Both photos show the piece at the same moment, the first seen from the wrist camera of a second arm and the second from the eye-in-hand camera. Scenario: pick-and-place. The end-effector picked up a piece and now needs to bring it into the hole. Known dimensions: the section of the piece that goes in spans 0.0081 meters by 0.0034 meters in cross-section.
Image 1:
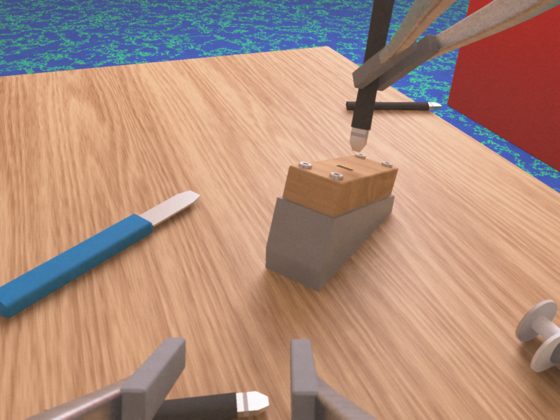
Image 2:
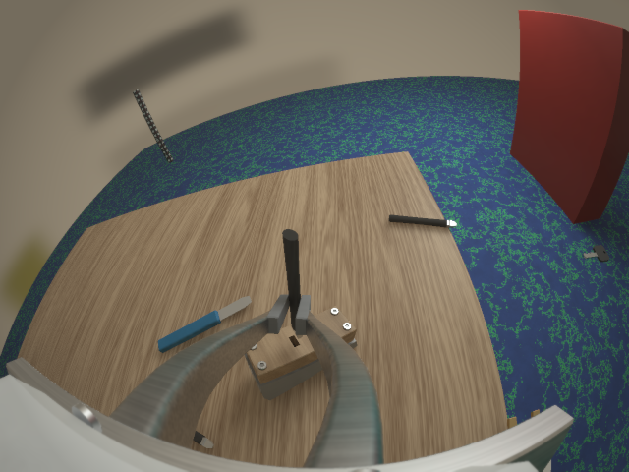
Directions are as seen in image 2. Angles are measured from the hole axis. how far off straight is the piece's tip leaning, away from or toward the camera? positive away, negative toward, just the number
-3°

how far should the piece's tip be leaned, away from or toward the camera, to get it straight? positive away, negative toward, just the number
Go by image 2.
+3°

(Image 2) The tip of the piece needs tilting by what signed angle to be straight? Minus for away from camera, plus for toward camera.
-3°

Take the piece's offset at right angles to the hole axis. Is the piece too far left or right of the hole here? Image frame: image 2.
right

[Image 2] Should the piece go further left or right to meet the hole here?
left

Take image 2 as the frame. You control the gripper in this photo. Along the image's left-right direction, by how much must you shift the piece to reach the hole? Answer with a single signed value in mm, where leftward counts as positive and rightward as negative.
+3 mm

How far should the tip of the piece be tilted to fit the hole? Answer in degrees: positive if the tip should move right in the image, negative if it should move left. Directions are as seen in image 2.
-3°

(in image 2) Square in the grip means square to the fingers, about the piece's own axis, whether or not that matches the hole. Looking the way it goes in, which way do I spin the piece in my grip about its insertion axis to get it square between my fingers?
Clockwise

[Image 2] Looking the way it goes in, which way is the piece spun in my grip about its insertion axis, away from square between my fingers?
Counterclockwise

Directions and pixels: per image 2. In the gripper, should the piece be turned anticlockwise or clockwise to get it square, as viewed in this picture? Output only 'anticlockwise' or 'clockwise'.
clockwise

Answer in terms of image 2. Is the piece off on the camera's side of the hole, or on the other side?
the camera's side

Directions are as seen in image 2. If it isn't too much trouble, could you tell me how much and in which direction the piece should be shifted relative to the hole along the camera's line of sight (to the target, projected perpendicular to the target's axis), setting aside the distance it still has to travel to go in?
2 mm away from the camera
